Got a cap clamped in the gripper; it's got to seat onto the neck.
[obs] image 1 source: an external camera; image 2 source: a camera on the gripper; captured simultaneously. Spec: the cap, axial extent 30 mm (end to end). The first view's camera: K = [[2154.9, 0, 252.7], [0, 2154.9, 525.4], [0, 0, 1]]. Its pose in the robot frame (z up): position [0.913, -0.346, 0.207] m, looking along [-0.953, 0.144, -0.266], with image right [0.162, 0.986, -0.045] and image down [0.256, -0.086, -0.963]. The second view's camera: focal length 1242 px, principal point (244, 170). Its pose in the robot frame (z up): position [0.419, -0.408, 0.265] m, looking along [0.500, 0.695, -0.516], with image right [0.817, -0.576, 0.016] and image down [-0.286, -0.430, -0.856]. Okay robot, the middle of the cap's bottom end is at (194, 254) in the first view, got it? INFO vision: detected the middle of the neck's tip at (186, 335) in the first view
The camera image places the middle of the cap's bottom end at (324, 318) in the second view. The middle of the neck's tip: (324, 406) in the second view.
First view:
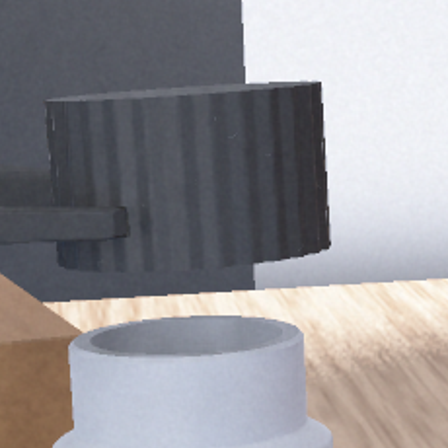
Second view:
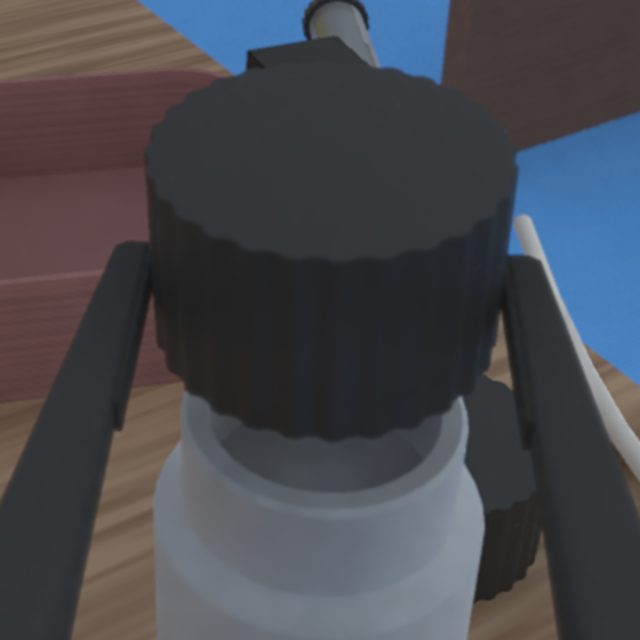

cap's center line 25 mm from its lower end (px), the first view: (184, 118)
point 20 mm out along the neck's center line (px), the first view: (180, 229)
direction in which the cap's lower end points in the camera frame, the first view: [0.07, 0.97, 0.23]
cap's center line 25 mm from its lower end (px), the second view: (328, 178)
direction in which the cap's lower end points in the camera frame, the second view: [0.01, 0.84, 0.55]
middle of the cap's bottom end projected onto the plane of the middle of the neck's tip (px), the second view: (319, 395)
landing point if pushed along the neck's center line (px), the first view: (198, 335)
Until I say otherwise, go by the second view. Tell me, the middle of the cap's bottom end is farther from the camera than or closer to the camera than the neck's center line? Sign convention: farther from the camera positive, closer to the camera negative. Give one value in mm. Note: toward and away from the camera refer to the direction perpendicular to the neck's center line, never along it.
2
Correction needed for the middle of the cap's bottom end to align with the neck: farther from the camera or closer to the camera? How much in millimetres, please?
closer, 2 mm
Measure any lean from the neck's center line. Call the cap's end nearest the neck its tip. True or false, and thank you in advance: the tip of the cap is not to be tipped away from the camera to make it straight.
True
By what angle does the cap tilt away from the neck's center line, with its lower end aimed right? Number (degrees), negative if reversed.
1
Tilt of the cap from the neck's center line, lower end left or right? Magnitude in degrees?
right, 1°
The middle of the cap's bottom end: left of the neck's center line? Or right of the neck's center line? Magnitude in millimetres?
left, 1 mm
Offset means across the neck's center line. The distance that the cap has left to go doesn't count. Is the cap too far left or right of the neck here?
left
